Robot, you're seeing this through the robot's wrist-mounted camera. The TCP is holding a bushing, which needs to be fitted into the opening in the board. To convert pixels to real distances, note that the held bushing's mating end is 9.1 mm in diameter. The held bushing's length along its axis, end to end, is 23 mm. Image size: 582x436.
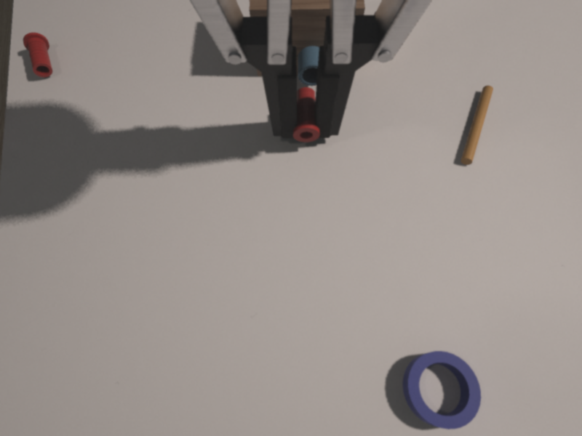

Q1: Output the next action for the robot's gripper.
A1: Tilt the bushing's rear end 4.9° closer to the camera, pivoting on its tip. Move the bushing 3.6 mm right and 2.7 mm farther from the camera. Then guide it straight in.
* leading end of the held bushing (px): (305, 93)
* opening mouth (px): (312, 76)
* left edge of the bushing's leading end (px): (296, 93)
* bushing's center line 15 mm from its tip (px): (306, 119)
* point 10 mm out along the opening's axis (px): (312, 91)
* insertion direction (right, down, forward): [0.00, -0.91, 0.41]
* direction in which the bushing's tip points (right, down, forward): [0.00, -0.94, 0.33]

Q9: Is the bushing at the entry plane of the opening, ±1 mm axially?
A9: no
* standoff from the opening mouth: 13.4 mm
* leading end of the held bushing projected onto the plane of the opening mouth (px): (305, 72)
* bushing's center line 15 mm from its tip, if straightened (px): (306, 118)
